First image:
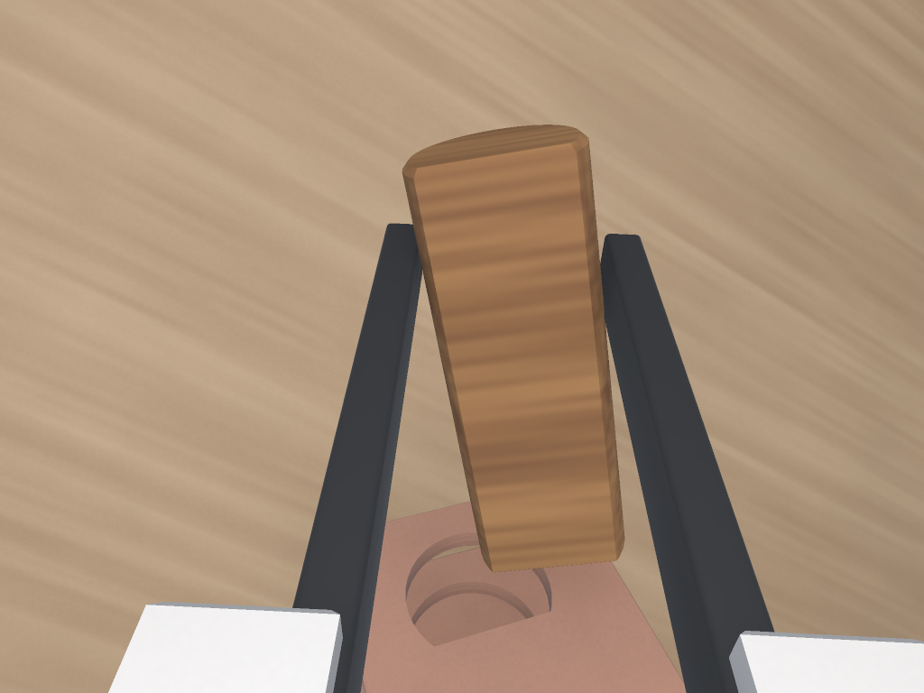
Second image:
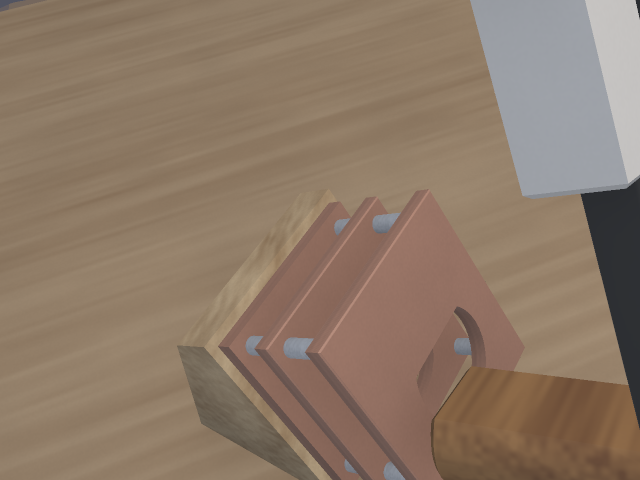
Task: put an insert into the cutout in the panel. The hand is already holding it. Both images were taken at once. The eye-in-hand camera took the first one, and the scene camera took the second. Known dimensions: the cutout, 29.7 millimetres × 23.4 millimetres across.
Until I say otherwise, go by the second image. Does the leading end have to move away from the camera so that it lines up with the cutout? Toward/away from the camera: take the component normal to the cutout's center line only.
yes
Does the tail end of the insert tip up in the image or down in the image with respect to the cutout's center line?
down
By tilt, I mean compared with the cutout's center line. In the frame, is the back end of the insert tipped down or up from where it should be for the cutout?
down
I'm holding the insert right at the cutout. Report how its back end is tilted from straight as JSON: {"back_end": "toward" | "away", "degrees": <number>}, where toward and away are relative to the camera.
{"back_end": "away", "degrees": 16}
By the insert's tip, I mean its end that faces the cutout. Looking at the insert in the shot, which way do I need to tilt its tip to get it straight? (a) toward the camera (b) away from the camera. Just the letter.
b
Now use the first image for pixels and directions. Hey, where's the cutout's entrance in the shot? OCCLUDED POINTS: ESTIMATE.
(478, 591)
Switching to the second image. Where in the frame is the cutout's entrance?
(452, 363)
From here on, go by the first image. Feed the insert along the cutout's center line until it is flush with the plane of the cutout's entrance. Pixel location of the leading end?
(547, 564)
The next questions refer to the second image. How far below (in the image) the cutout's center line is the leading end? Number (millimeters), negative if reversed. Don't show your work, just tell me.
14.0
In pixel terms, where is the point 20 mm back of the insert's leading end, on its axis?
(535, 433)
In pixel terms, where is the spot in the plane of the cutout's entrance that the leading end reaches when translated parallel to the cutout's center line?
(428, 416)
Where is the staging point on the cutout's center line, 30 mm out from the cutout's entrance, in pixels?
(557, 370)
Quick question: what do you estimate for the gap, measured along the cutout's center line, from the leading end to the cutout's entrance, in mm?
7.7 mm
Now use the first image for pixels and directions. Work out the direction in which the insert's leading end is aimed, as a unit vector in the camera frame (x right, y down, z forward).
[0.17, 0.88, 0.44]
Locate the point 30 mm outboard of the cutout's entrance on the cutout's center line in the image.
(487, 492)
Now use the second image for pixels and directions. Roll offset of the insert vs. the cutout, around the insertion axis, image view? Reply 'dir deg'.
cw 21
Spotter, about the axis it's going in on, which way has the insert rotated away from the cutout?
Clockwise
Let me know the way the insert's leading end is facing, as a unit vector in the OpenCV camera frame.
[-0.85, -0.03, 0.53]
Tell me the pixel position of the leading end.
(453, 420)
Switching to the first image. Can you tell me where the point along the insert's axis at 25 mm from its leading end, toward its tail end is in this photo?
(537, 440)
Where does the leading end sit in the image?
(552, 541)
